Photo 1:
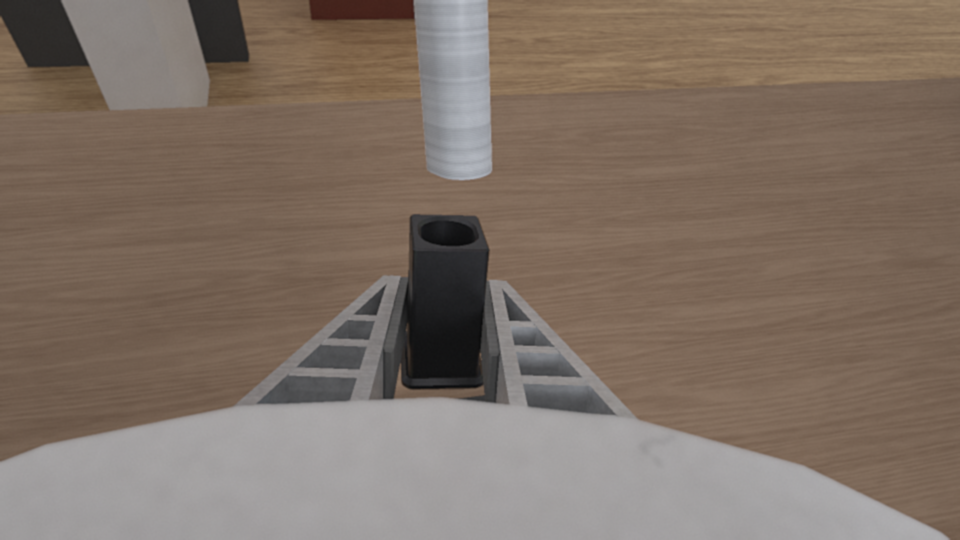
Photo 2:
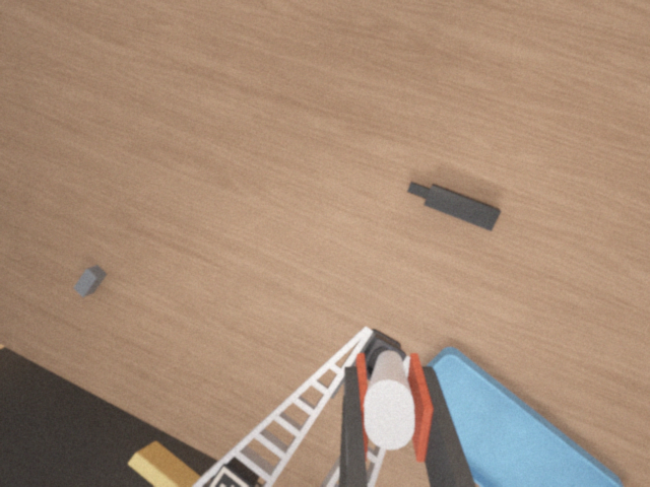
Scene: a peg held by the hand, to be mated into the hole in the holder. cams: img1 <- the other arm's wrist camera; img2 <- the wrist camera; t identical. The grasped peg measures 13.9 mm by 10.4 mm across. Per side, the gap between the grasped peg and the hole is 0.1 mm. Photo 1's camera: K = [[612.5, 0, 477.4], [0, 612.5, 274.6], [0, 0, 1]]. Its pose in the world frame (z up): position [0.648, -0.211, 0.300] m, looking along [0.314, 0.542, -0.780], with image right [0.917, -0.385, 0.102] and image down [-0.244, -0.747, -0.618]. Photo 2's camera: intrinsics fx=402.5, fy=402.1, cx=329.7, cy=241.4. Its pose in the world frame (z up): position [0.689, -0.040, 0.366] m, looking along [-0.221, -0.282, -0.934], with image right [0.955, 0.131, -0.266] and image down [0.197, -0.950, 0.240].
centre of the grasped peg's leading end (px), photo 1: [458, 168]
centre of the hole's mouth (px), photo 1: [447, 230]
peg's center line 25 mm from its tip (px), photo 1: [451, 28]
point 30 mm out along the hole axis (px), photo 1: [456, 73]
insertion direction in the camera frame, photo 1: [-0.08, 0.89, 0.44]
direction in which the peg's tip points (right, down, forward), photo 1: [0.04, 0.89, 0.46]
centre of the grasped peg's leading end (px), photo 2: [389, 368]
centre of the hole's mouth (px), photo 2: [382, 364]
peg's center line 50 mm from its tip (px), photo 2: [389, 390]
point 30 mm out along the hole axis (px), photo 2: [389, 378]
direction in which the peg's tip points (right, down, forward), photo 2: [0.15, 0.18, 0.97]
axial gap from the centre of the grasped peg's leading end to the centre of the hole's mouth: 12 mm
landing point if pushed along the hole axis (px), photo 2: [387, 363]
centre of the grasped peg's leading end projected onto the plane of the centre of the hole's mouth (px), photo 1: [455, 228]
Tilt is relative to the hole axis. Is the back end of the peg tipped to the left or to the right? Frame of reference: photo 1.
left
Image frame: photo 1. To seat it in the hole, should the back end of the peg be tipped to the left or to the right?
right
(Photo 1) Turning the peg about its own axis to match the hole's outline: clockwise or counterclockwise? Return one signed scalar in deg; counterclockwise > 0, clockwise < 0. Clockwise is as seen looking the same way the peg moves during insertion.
-28.8
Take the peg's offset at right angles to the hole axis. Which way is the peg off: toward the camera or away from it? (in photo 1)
Away from the camera, 1 mm.
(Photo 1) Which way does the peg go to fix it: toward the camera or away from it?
Toward the camera, 1 mm.
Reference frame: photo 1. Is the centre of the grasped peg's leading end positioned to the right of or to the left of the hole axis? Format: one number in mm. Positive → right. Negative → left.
+1
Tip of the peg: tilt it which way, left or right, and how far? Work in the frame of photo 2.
5.6° to the left
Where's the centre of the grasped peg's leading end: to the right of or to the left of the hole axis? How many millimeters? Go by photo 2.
right, 2 mm
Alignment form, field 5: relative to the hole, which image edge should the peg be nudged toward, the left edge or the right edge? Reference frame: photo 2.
Left edge
